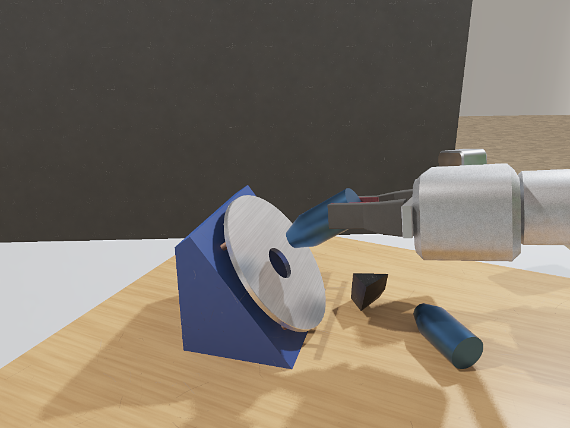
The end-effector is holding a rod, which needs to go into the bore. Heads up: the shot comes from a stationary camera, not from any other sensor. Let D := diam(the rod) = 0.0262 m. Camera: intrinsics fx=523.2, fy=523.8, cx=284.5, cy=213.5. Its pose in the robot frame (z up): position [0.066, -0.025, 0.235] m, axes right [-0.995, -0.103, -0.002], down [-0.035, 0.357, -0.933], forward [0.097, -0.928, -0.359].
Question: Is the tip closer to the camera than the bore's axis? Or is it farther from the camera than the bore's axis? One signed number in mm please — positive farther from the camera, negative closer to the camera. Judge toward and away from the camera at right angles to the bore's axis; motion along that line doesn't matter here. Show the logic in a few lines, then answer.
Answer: Tip at (292, 239), bore at (280, 262)
Gap along the axis ≈ 20.7 mm
Pushed straight in, it lands at (271, 252)
Its miss has a component of 1.7 px closer to the camera
Scale that way ≈ 0.61 px/mm
Offset = 1.7 / 0.61 = 2.8 mm
Answer: -2.8
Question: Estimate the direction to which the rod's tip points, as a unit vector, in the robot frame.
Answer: [0.79, -0.19, -0.58]
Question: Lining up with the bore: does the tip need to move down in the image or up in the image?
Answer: Down
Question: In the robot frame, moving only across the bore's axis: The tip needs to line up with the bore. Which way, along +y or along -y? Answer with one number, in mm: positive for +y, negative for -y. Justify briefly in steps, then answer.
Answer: Move down in the image ≈ 10.6 mm, along [-0.55, 0.31, -0.78]
Move farther from the camera ≈ 2.8 mm, along [-0.29, -0.94, -0.17]
y: 10.6 × 0.31 + 2.8 × -0.94 = 0.7 mm
Answer: 0.7
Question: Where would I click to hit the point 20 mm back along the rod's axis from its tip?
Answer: (313, 227)
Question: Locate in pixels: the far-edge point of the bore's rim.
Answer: (286, 258)
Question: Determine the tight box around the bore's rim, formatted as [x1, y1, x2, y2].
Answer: [268, 247, 290, 278]
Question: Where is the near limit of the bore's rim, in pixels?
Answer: (273, 267)
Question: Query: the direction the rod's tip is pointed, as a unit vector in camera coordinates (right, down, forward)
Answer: [-0.77, 0.45, 0.46]
